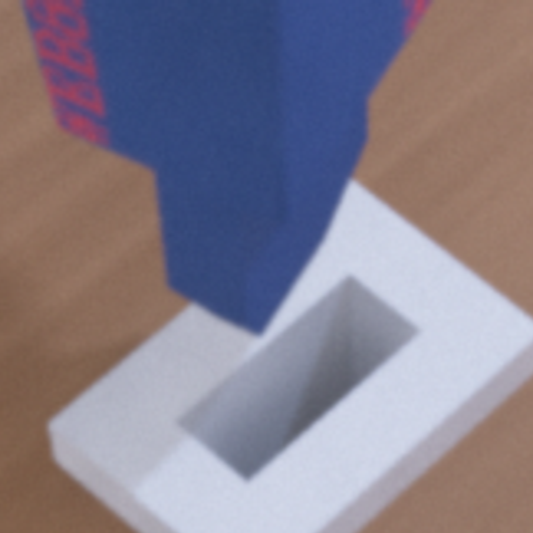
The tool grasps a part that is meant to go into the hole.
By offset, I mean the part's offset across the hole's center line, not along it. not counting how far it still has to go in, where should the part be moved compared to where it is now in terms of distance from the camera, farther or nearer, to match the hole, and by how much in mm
nearer, 2 mm

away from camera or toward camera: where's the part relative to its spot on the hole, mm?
away from camera, 2 mm

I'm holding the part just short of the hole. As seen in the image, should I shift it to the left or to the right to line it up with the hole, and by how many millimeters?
To the right, 1 mm

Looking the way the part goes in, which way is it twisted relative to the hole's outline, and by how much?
Counterclockwise, 15.7°

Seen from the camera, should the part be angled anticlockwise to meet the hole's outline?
No

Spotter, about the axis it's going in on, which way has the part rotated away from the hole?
Counterclockwise
